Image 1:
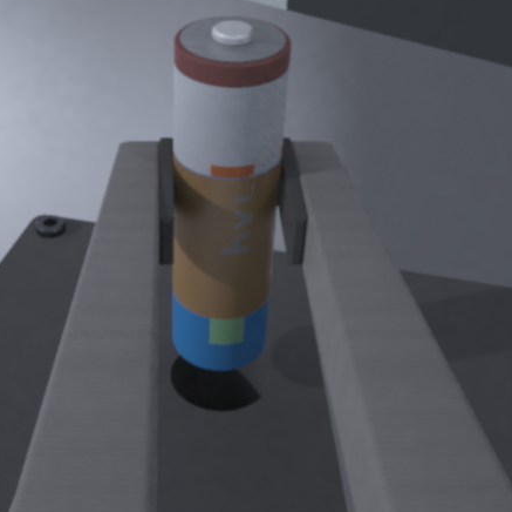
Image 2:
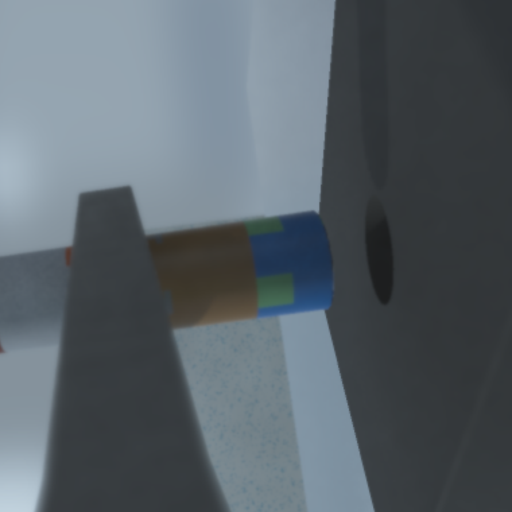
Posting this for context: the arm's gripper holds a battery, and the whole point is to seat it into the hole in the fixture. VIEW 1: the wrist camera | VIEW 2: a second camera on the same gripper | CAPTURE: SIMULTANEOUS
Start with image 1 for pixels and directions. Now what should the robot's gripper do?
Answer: Swing the battery's tail end 3° away from the camera, pivoting on its tip. Then slide it straight in.
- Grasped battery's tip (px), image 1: (218, 337)
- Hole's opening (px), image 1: (219, 375)
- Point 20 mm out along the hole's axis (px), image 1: (223, 273)
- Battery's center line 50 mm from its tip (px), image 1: (232, 37)
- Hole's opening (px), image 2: (378, 250)
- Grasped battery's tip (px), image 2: (321, 259)
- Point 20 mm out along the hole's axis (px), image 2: (235, 266)
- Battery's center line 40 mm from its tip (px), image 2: (46, 298)
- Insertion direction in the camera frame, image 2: [0.98, -0.11, -0.14]
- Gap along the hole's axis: 7.8 mm
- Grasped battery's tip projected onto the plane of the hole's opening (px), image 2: (378, 253)
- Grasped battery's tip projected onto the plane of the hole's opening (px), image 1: (217, 376)
